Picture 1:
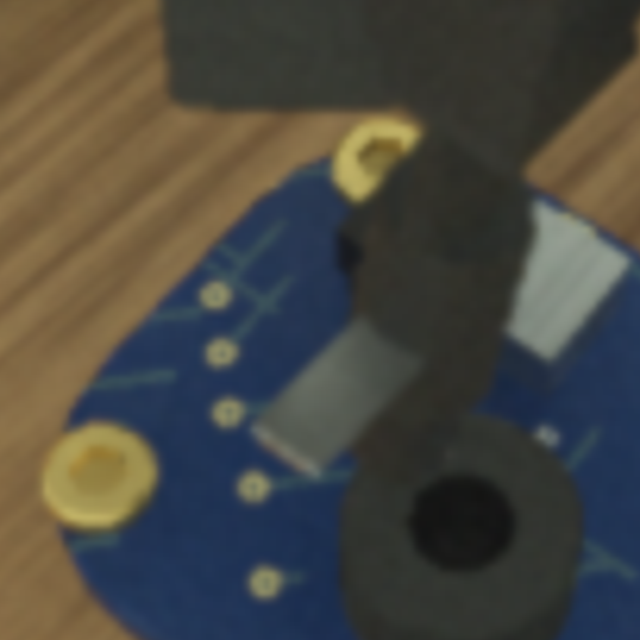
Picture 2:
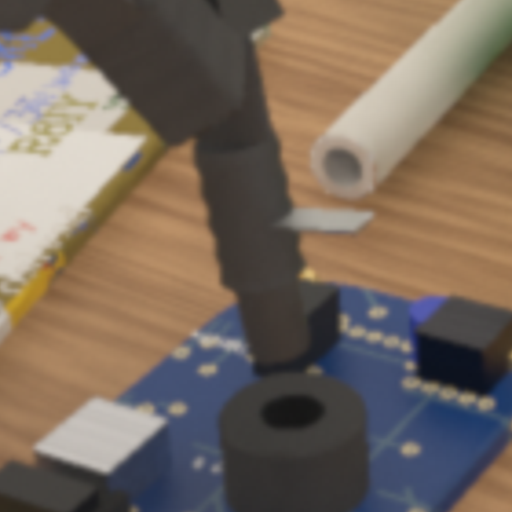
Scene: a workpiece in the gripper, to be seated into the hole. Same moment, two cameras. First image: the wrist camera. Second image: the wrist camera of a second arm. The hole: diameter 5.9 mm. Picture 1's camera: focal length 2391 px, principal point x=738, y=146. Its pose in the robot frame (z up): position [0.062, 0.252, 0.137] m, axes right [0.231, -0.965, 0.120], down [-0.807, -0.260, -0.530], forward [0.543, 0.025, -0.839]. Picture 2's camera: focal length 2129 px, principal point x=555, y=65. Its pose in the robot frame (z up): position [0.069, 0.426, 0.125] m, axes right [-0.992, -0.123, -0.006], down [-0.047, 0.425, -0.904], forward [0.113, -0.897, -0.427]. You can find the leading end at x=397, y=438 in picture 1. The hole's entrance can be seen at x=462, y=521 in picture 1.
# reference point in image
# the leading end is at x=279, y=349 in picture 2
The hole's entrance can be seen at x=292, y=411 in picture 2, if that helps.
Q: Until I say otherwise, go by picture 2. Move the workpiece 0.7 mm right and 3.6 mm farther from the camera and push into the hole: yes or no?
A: No. Swing the workpiece's top 7° right and 8° closer to the camera, pivoting on its leading end. Then make that move, and push it straight in.
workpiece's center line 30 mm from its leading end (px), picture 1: x=496, y=67
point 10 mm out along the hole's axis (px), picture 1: x=466, y=445
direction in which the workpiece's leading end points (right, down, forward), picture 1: [-0.25, 0.63, 0.74]
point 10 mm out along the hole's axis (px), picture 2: x=285, y=319
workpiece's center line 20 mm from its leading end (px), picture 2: x=235, y=142
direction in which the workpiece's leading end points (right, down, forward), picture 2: [0.15, 0.94, 0.32]
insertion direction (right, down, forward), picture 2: [0.01, 0.90, 0.43]
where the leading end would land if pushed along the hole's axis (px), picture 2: x=286, y=434
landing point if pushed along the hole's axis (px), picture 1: x=397, y=508
